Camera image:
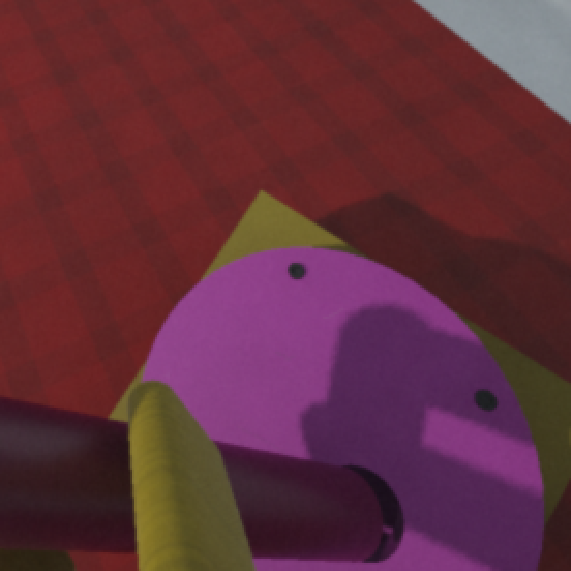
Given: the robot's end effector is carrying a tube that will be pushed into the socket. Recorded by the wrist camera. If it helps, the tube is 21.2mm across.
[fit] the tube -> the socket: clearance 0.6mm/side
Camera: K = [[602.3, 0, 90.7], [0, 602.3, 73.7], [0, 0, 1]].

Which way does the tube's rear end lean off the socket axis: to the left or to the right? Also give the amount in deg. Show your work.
Leading end at [343, 512]
50 mm back along its center line: [234, 498]
If it were straight, that would be at [347, 561]
The difference has a component of 108.4 px to the left
At about 4.84 px/mm, that's 108.4 / 4.84 = 22.4 mm
Its rear end leans asin(22.4 / 50) = 27° that way, so its leading end points to the right
Final answer: Left, 27°
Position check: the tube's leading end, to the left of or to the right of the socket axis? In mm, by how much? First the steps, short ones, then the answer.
Leading end at [343, 512], socket at [359, 512]
Gap along the axis ≈ 5.2 mm
Pushed straight in, it lands at [343, 508]
Its miss has a component of 15.6 px to the left
Scale that way ≈ 3.85 px/mm
Offset = 15.6 / 3.85 = 4.1 mm
Final answer: Left, 4.1 mm
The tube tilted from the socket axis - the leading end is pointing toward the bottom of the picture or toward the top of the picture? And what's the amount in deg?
Down, 10°
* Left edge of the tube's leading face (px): [308, 510]
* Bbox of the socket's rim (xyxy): [316, 465, 404, 562]
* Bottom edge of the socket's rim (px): [367, 562]
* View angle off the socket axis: 9°
